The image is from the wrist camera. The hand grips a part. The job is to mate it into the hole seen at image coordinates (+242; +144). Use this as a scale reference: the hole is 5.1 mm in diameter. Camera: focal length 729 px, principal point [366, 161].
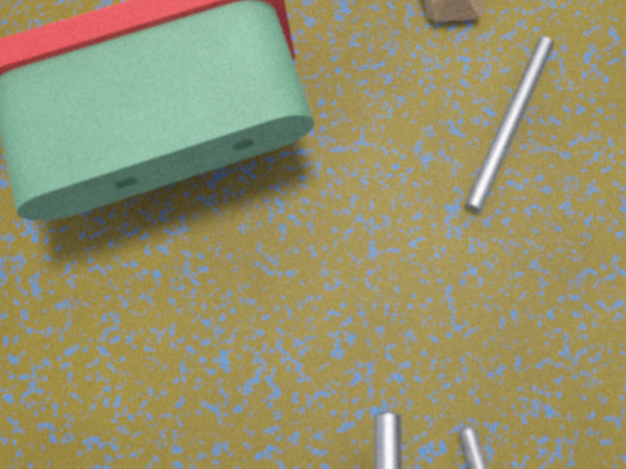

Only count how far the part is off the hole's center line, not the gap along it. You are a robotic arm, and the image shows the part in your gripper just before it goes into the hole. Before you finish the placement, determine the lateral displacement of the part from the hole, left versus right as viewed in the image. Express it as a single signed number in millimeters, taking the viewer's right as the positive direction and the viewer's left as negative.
+10.6 mm
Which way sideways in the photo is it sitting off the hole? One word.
right
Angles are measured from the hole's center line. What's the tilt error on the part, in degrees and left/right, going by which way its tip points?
20° right
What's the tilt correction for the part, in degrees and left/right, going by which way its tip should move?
20° left
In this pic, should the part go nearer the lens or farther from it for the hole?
Farther
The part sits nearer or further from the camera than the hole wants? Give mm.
Nearer, 21.4 mm.
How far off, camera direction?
21.4 mm too close to the camera.
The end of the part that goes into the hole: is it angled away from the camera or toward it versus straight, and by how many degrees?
Away from the camera, 8°
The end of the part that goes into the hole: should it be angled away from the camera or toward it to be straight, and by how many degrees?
Toward the camera, 8°
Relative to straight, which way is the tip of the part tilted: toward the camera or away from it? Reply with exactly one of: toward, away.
away
